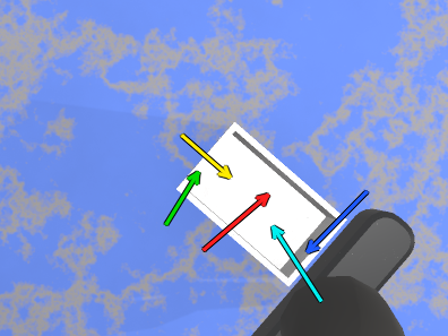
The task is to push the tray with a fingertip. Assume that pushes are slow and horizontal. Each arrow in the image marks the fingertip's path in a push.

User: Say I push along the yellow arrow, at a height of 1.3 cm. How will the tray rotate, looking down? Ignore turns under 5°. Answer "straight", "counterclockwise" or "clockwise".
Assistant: straight
